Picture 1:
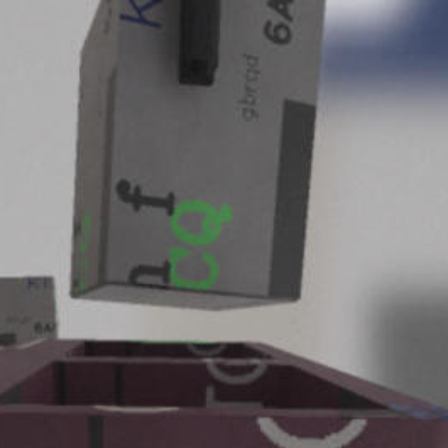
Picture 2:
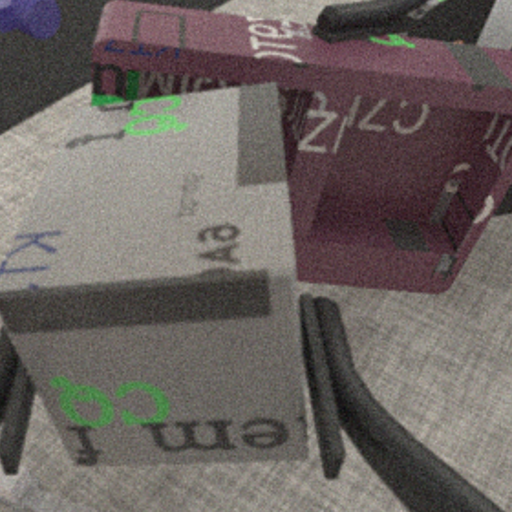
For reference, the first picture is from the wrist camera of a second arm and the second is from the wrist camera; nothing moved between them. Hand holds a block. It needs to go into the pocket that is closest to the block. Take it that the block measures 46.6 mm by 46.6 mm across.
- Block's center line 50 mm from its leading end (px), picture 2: (173, 315)
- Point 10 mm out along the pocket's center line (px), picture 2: (208, 183)
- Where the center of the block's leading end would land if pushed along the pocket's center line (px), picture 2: (190, 155)
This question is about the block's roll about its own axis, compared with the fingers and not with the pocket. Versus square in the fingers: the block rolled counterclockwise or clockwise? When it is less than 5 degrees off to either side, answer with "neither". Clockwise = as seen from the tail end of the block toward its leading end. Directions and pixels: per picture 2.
Counterclockwise
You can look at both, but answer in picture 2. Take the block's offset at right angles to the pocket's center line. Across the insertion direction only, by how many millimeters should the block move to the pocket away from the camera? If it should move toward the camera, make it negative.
+2 mm
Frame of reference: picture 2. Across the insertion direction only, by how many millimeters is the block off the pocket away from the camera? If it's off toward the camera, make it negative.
-2 mm
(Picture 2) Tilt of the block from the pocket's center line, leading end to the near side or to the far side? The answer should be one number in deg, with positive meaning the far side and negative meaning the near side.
3
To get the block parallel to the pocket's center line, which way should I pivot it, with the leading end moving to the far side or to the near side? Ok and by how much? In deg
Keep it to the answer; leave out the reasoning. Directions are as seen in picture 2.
Near side, 3 degrees
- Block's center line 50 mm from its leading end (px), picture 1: (185, 99)
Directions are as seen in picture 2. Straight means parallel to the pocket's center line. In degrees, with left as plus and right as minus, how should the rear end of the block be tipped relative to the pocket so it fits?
-4°
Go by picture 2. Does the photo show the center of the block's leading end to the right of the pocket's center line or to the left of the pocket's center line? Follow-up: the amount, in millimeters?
Left, 4 mm
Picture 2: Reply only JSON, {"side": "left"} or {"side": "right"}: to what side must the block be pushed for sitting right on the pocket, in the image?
{"side": "right"}
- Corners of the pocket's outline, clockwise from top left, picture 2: (125, 68), (314, 91), (272, 237), (115, 222)
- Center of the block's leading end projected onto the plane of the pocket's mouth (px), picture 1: (171, 347)
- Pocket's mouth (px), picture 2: (206, 162)
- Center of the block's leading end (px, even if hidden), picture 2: (191, 180)
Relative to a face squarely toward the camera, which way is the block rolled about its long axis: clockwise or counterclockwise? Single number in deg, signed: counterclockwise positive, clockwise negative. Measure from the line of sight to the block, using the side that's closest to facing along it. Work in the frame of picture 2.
16
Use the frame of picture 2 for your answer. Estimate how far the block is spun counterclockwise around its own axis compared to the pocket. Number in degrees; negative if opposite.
17
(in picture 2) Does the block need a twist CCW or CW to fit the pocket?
It needs a 17° twist CW.
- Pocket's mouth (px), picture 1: (166, 348)
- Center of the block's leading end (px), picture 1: (173, 300)
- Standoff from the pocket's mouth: 12 mm
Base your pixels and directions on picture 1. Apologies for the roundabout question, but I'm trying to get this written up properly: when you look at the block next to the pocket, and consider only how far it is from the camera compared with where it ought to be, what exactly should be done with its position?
Move it closer to the camera
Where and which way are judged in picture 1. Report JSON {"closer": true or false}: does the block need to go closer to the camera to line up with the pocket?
{"closer": true}
